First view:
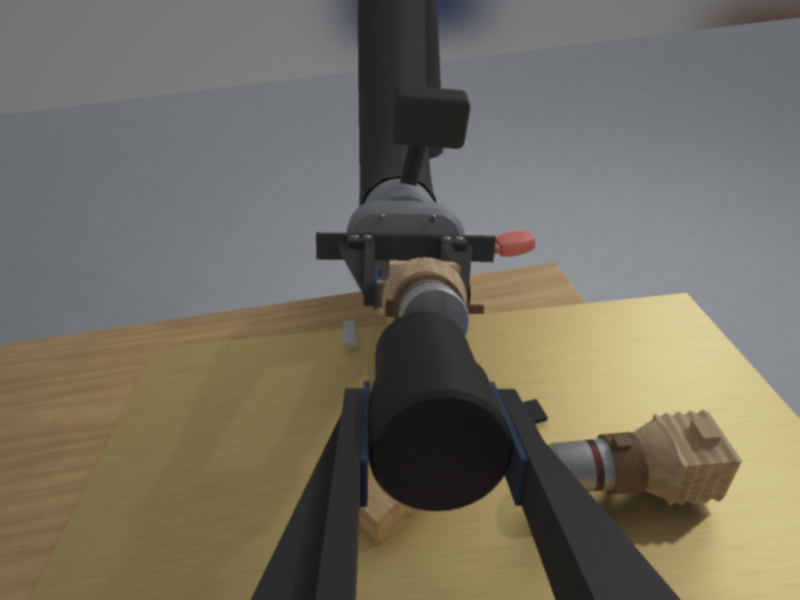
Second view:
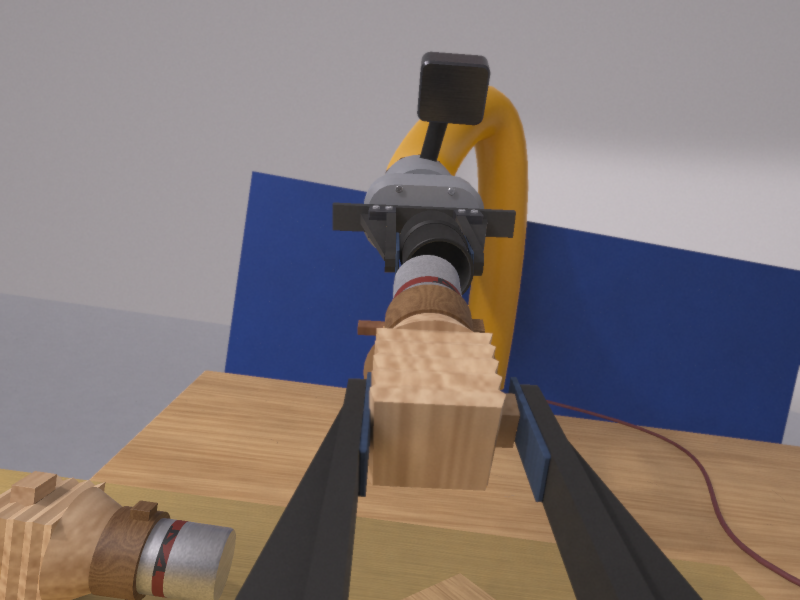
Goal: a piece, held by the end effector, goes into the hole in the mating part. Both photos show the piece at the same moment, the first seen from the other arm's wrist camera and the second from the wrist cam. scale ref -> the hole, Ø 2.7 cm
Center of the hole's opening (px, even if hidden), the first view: (422, 354)
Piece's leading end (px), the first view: (435, 322)
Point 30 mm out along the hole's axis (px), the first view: (415, 319)
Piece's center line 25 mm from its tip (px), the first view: (429, 311)
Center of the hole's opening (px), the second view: (438, 272)
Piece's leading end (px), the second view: (426, 282)
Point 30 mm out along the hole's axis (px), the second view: (444, 296)
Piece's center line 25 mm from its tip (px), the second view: (428, 318)
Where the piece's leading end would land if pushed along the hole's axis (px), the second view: (423, 266)
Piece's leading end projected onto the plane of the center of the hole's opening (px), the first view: (442, 348)
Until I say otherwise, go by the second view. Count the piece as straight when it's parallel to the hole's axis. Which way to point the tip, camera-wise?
Away from the camera.
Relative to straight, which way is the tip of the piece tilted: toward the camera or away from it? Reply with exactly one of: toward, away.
toward
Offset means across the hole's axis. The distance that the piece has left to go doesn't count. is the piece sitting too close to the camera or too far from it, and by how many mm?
too close to the camera, 3.9 mm
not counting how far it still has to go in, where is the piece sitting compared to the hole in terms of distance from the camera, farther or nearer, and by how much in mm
nearer, 3.9 mm
